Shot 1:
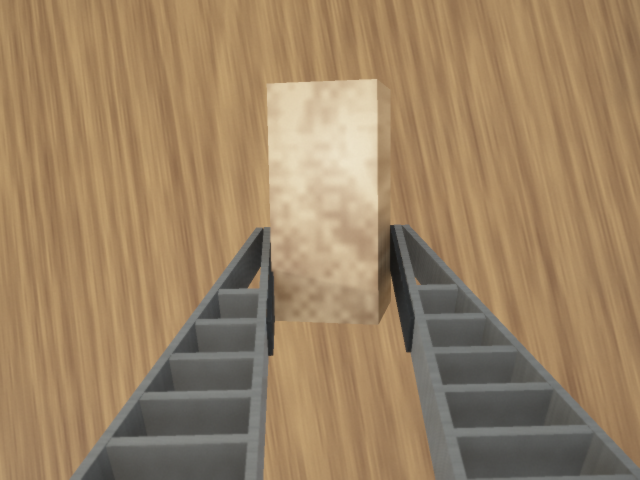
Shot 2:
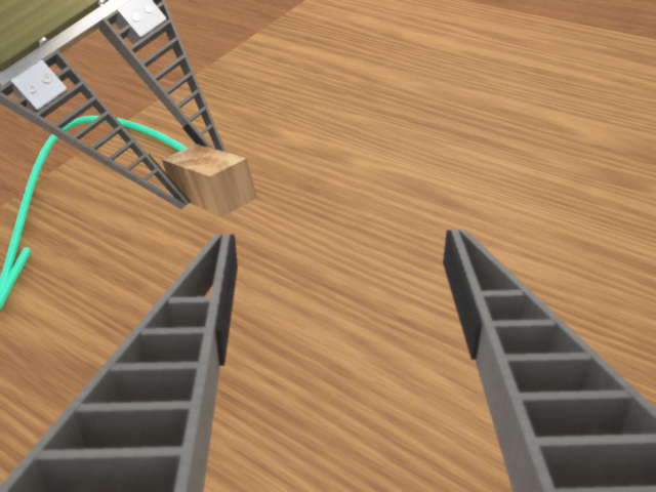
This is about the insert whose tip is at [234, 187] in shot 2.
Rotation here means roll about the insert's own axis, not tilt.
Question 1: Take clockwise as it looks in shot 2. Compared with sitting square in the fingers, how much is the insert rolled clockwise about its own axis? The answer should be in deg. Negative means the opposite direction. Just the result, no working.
14
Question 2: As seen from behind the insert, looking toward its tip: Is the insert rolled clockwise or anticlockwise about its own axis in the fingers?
anticlockwise
